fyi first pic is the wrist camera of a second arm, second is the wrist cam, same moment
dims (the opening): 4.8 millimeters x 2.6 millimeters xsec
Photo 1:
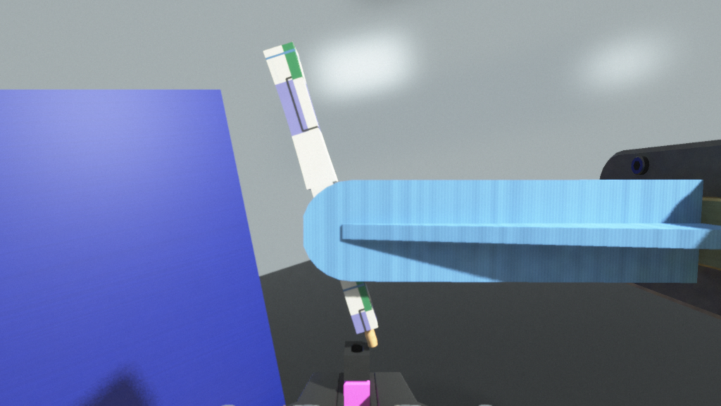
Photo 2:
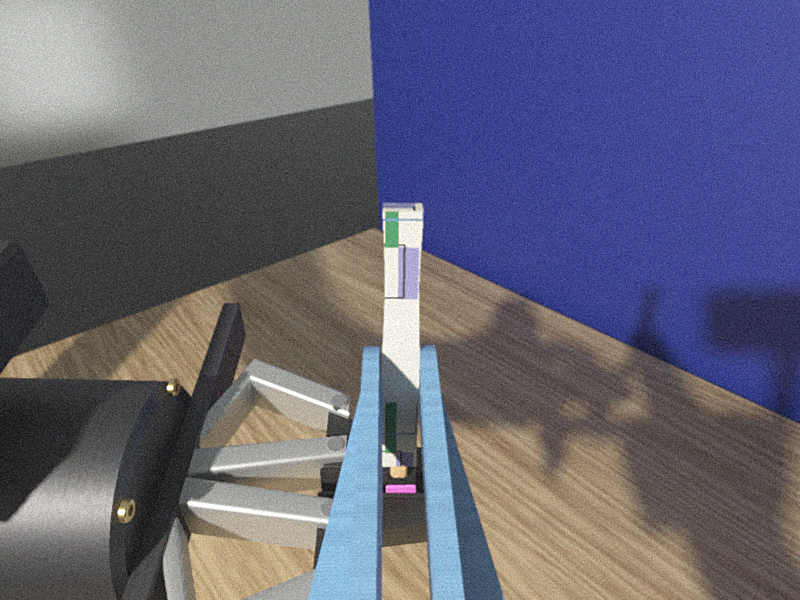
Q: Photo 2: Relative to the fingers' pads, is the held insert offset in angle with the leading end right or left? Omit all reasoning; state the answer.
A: left
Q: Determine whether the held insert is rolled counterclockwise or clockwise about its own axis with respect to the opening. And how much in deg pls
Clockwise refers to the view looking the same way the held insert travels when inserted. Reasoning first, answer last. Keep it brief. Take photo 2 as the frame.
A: Across its leading end, its midline runs from (390, 474) to (407, 474)
Matched to the opening, that would run from (390, 474) to (407, 474)
So it's rolled about 0°
=> 0°
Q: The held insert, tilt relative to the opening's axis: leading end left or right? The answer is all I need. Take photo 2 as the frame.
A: left
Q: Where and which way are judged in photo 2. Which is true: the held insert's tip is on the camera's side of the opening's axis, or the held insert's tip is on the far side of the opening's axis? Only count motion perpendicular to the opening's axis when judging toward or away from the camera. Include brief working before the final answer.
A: Photo 2: leading end at (399, 474), opening at (400, 463)
Photo 1: leading end at (373, 343), opening at (356, 347)
Let g be the gap along the axis, d the offset away from photo 2's camera, and s the offset to the right in photo 2
s ≈ -0.3 mm
In photo 2 it looks -2.5 mm out along the axis: 0.52 g + 0.85 d = -2.5
In photo 1 it looks 0.9 mm out along the axis: 0.92 g + 0.4 s = 0.9
Solving: g = 1.1 mm, d = -3.6 mm
=> camera's side
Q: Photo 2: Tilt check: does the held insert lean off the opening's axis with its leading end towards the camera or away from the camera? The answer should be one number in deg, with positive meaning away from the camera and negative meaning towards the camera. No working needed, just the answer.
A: -17
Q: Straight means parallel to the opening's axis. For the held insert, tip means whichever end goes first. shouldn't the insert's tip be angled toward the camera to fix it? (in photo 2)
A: no
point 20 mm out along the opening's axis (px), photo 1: (356, 260)
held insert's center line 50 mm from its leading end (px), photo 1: (305, 130)
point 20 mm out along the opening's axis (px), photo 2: (398, 416)
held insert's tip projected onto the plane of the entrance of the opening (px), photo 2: (399, 476)
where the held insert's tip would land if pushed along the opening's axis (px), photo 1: (373, 348)
